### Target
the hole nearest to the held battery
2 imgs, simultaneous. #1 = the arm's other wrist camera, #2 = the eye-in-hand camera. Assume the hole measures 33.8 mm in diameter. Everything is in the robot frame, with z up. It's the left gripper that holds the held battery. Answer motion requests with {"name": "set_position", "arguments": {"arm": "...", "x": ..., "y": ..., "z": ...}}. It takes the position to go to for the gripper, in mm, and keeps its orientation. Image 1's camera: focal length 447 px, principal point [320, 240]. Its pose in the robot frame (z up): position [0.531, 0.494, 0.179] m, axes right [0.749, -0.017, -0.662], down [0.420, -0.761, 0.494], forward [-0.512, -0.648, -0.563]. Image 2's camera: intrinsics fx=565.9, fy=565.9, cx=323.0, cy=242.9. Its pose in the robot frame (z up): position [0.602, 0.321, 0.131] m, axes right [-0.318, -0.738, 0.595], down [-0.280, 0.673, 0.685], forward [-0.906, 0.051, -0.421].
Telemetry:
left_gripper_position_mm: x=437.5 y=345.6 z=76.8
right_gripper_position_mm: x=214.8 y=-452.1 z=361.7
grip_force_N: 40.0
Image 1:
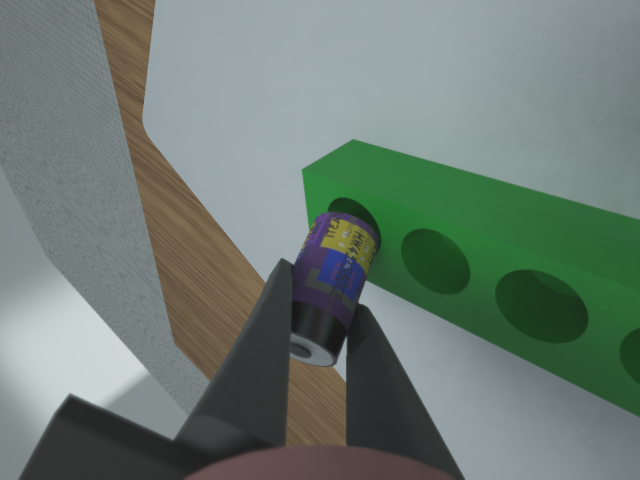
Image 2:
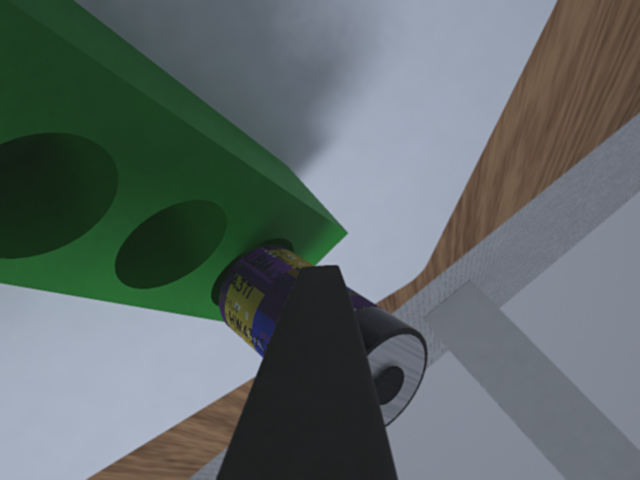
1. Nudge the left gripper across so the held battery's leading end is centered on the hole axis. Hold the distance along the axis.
{"name": "set_position", "arguments": {"arm": "left", "x": 436.7, "y": 344.5, "z": 76.8}}
